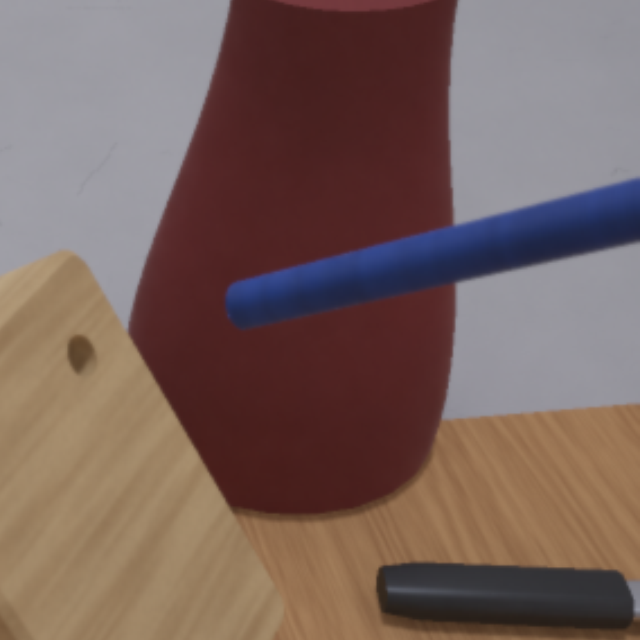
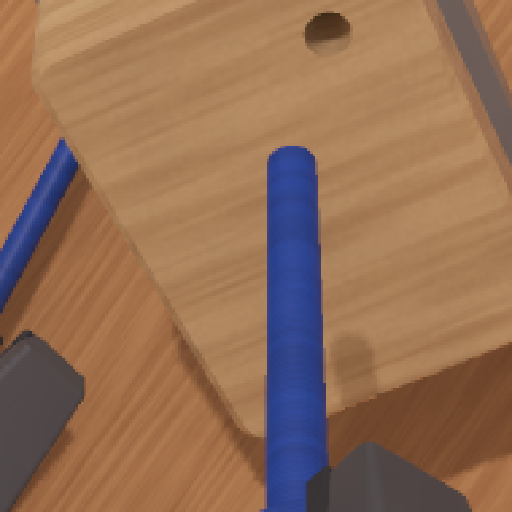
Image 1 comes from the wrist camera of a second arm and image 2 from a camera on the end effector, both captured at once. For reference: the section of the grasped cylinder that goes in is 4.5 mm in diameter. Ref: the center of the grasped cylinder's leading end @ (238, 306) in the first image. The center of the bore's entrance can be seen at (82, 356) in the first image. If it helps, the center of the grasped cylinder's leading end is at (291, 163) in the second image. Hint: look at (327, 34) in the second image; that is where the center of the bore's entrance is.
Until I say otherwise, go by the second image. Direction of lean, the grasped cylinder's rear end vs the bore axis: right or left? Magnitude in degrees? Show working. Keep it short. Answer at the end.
Leading end at (291, 163)
30 mm back along its center line: (295, 397)
If it were straight, that would be at (323, 375)
The difference has a component of 31.2 px left
At about 13.42 px/mm, that's 31.2 / 13.42 = 2.3 mm
Its rear end leans asin(2.3 / 30) = 4° that way, so its leading end points right
Answer: 4 degrees left
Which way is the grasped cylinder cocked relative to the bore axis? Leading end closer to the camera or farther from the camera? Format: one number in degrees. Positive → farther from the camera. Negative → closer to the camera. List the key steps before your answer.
If it were straight, the grasped cylinder would be seen about 32° from end-on
It's seen about 36° from end-on
Its rear end leans 36 - 32 = 4° farther from the camera, so its leading end points closer to the camera
Answer: -4
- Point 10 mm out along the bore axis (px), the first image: (153, 332)
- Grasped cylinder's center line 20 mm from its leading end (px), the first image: (444, 257)
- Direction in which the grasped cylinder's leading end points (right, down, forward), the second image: [0.00, -0.55, 0.84]
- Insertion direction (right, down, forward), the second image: [-0.07, -0.48, 0.87]
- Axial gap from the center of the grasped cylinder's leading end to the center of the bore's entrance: 23.9 mm
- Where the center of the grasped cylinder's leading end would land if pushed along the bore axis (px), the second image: (273, 40)
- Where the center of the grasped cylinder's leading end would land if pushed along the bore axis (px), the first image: (51, 367)
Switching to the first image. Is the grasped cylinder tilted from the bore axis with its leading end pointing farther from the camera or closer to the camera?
Farther
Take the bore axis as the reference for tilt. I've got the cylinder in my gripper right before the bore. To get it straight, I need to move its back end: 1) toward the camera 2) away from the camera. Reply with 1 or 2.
2
